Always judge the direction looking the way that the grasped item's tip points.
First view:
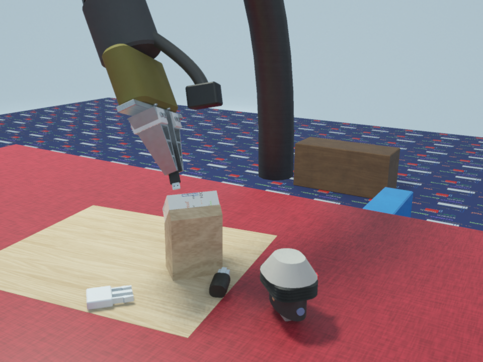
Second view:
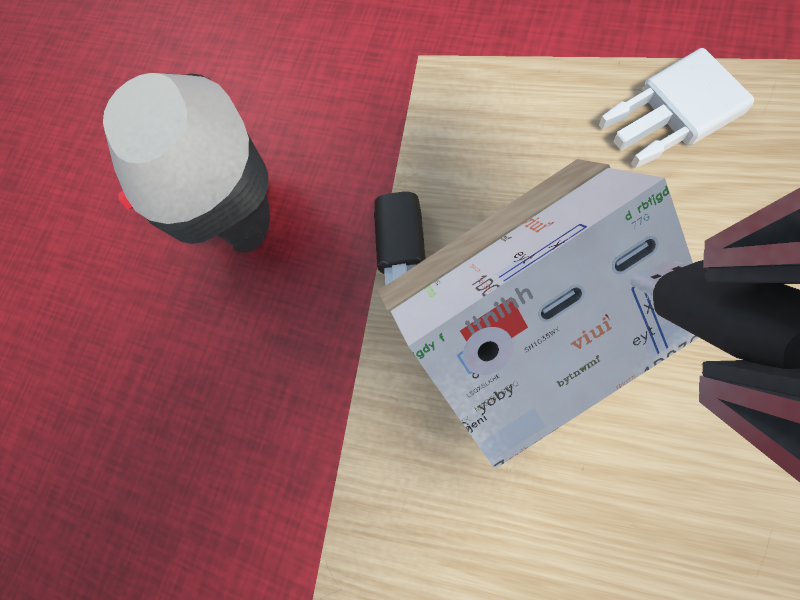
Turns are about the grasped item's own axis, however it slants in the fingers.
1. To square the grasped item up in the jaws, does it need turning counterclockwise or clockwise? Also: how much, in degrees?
21.9° clockwise
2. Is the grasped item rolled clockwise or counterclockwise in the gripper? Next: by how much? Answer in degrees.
21.9° counterclockwise
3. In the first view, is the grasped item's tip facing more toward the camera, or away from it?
toward
